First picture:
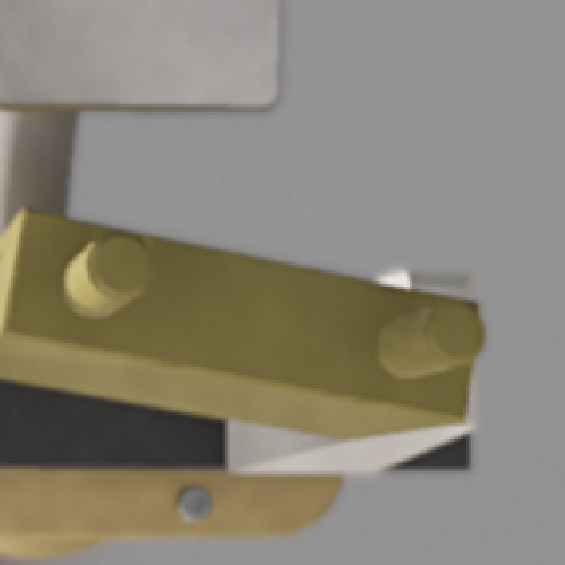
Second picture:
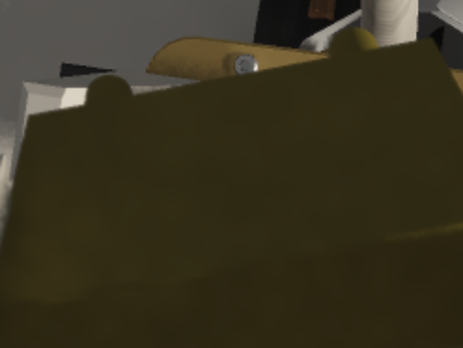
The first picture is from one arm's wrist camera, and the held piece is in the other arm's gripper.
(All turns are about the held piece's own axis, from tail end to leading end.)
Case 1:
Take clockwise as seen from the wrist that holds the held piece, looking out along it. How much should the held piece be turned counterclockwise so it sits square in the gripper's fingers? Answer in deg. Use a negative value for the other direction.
-9

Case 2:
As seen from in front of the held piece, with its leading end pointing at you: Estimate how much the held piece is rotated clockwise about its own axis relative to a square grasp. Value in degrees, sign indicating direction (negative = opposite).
9

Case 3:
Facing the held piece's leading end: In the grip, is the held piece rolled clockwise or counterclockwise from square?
Clockwise
